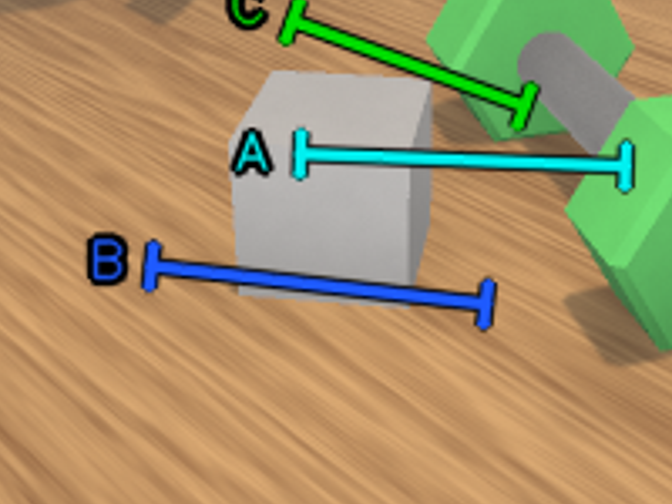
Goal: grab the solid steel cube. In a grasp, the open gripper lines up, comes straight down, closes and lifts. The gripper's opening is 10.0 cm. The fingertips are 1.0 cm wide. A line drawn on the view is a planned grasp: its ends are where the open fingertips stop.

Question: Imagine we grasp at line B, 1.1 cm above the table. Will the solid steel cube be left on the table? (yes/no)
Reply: yes
